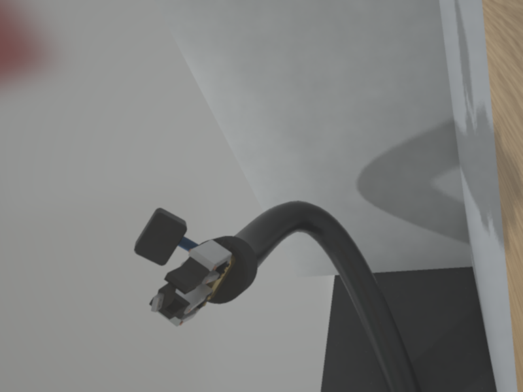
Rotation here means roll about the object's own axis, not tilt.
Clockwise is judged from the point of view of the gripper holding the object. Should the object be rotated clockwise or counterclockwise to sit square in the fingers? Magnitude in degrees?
18.1 degrees counterclockwise
